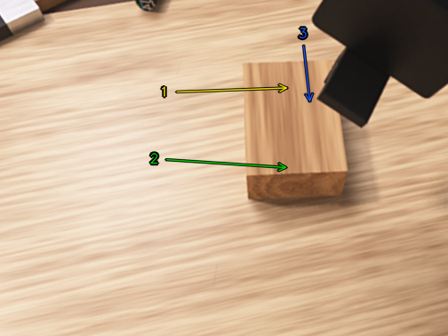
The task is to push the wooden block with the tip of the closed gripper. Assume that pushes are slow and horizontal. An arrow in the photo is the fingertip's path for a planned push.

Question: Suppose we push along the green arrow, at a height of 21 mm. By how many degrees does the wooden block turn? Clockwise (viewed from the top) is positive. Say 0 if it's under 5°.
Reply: -34
